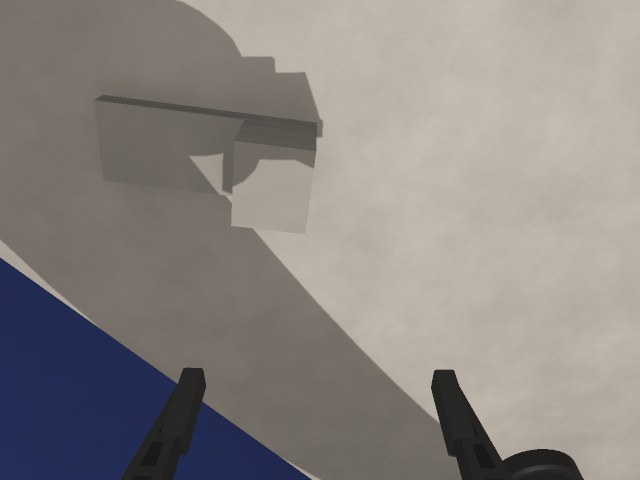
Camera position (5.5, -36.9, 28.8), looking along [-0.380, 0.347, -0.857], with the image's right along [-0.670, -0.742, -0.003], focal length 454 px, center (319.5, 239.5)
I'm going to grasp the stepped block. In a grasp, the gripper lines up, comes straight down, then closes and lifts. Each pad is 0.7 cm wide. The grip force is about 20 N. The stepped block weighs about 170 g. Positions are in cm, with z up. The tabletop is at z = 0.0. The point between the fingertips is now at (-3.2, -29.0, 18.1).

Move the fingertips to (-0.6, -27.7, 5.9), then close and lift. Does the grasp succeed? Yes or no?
No

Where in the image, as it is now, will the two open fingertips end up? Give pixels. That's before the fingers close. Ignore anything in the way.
(202, 192) and (339, 193)
